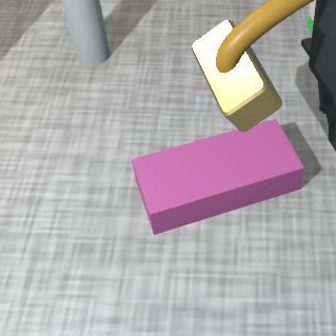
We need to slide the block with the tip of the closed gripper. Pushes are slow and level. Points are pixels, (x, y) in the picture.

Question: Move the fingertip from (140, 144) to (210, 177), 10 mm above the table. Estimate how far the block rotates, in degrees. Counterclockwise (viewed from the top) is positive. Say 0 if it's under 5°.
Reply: 31
